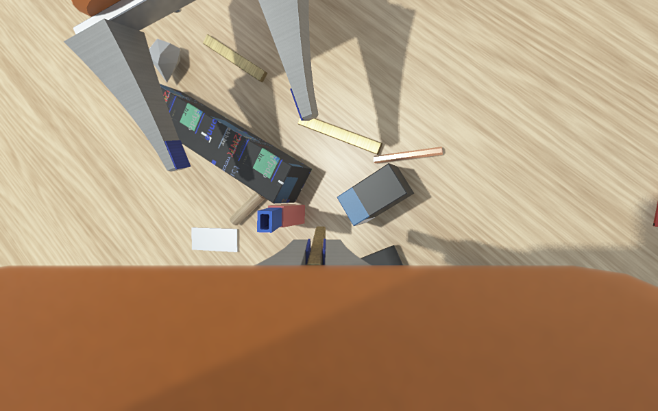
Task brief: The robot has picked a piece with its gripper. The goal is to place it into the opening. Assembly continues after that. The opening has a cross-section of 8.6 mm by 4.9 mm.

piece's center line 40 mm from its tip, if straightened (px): (317, 248)

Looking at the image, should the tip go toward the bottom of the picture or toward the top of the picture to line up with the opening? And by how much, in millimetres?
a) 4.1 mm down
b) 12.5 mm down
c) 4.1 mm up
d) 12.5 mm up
c

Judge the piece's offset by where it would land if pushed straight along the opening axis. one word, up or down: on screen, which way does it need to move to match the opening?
up
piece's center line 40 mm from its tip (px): (317, 257)
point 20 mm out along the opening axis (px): (256, 225)
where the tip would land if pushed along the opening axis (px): (322, 229)
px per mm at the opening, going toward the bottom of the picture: 1.8
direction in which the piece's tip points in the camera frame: [0.01, -0.13, 0.99]

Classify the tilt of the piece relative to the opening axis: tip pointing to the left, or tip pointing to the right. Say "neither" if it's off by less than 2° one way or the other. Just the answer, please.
neither

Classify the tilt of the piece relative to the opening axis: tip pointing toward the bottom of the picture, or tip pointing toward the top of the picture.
up

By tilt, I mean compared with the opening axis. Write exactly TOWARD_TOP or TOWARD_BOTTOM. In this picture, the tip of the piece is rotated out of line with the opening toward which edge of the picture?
TOWARD_TOP
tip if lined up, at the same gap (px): (255, 226)
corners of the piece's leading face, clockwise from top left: (315, 226), (325, 226), (325, 243), (315, 243)
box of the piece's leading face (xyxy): [315, 226, 325, 243]
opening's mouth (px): (264, 221)
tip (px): (320, 234)
